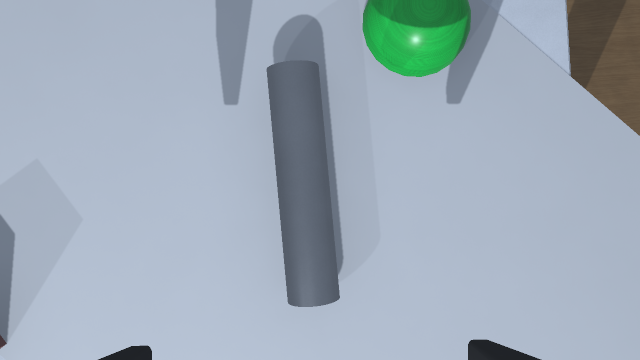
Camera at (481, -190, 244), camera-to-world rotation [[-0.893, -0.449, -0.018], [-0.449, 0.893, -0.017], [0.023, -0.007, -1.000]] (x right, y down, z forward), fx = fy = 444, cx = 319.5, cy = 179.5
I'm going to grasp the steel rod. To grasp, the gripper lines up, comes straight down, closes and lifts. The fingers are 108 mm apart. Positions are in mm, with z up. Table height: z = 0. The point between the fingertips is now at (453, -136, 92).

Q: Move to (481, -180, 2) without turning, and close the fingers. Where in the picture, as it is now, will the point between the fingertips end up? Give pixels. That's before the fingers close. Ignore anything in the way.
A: (301, 198)

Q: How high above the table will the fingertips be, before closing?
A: 2 mm

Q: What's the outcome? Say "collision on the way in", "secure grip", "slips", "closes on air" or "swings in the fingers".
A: secure grip
